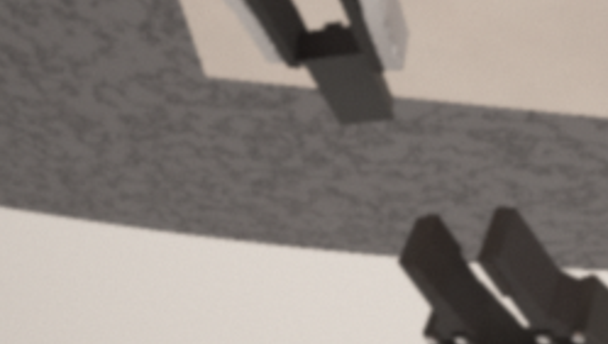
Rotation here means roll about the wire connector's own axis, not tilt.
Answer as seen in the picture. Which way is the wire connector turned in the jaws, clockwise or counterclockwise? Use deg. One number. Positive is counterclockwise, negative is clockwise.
11
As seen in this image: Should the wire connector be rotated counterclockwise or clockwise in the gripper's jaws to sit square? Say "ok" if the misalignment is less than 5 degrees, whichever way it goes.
Clockwise
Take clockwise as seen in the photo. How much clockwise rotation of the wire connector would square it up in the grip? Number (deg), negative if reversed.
11
